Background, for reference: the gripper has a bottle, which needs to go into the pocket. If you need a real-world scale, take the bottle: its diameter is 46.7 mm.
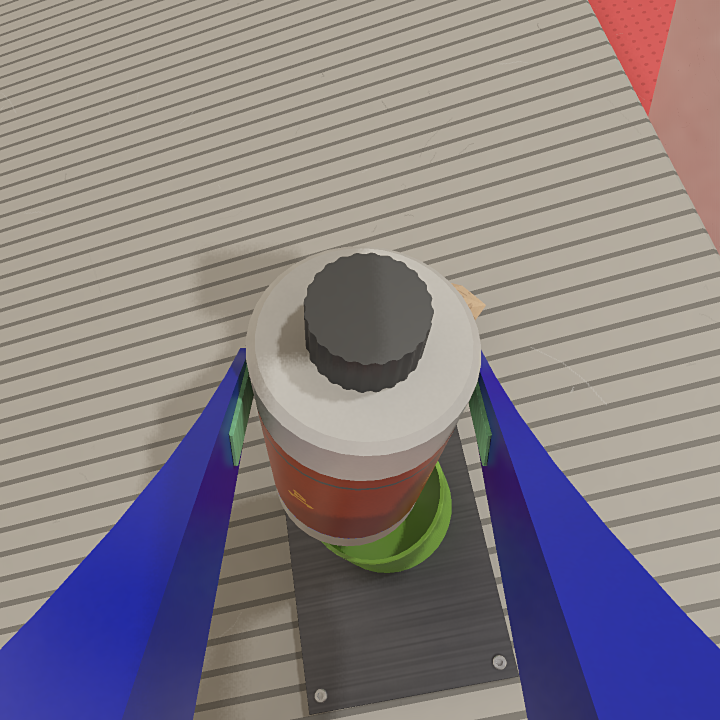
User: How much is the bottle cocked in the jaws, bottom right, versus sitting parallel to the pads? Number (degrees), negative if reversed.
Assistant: -3.0
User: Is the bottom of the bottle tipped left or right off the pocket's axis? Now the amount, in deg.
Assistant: 15.6° left
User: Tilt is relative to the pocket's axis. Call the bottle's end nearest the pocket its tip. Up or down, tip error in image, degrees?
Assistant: Down 2.1°
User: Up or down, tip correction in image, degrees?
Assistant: Up 2.1°
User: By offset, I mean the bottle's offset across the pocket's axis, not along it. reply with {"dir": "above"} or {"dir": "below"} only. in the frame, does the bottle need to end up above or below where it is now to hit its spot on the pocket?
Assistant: {"dir": "above"}
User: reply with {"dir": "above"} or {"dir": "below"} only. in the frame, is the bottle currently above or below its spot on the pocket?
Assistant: {"dir": "below"}
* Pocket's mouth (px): (372, 489)
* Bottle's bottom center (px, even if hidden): (347, 473)
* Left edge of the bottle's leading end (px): (281, 472)
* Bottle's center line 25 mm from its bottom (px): (351, 448)
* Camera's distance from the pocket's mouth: 24.1 cm
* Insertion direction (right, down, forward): [0.22, 0.40, 0.89]
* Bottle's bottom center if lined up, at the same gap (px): (354, 470)
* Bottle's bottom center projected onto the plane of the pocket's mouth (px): (366, 493)
